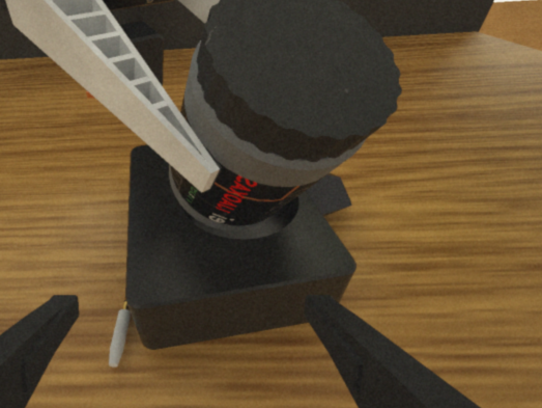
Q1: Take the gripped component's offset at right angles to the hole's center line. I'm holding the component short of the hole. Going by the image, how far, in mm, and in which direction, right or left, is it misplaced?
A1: 7.2 mm, left
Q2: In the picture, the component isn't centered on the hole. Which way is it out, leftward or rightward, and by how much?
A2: Leftward, 7.2 mm
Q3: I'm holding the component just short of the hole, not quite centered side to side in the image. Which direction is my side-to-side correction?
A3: Rightward.
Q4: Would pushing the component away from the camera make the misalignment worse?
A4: No
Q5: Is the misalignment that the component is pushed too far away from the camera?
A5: No
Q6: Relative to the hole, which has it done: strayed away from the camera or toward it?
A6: toward
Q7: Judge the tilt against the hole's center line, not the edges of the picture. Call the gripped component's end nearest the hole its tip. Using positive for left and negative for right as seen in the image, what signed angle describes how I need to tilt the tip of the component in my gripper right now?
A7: -16°
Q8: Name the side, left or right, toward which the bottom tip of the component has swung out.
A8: left
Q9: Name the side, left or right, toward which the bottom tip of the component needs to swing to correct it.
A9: right
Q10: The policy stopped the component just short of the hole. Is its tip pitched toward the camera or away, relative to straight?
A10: Its tip is pitched away from the camera.
